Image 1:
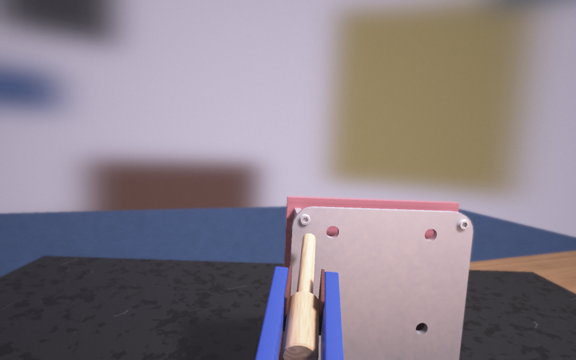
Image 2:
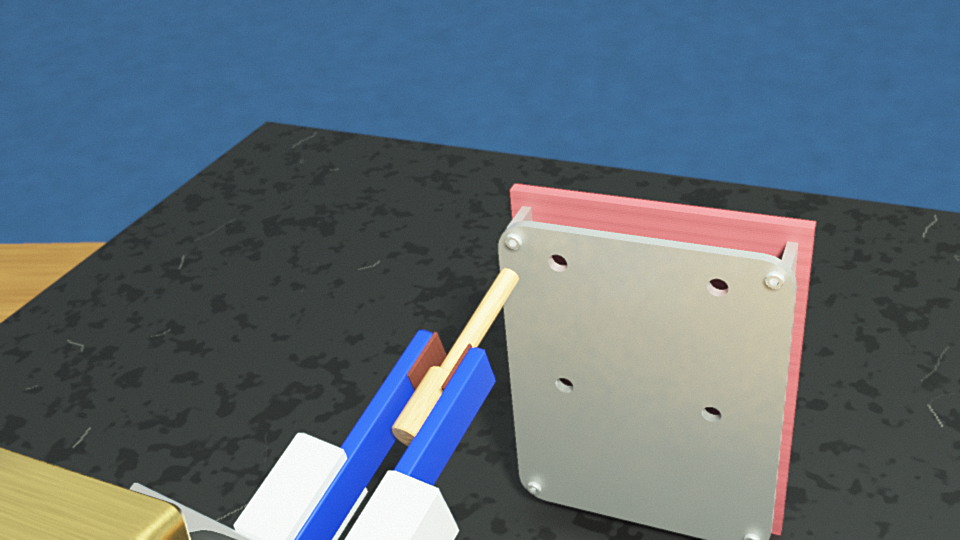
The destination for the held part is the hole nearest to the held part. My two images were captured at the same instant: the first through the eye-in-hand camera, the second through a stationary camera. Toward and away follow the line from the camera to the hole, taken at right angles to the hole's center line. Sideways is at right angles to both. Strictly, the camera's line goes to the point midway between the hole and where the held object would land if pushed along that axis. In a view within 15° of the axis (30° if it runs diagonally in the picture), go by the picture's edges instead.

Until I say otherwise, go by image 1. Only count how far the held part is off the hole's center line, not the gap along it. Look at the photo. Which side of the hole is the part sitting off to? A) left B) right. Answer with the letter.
A

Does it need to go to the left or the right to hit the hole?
right

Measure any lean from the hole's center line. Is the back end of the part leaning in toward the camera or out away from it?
away

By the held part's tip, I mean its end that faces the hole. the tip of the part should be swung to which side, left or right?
left
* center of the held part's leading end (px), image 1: (309, 239)
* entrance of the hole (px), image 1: (332, 232)
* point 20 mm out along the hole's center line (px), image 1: (342, 245)
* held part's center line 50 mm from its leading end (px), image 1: (301, 330)
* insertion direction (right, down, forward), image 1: [-0.06, -0.11, 0.99]
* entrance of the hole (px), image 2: (557, 263)
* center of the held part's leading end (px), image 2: (510, 275)
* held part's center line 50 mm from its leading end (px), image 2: (424, 410)
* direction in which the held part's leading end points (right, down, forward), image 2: [0.47, -0.73, 0.49]
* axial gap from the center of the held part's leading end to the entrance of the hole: 8.1 mm
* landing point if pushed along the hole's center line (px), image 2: (519, 260)
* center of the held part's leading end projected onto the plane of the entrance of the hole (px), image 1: (306, 234)

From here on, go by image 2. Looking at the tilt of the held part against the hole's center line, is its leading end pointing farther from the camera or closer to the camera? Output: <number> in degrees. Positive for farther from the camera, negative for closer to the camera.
-19

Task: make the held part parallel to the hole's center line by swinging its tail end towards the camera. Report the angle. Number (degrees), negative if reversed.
19
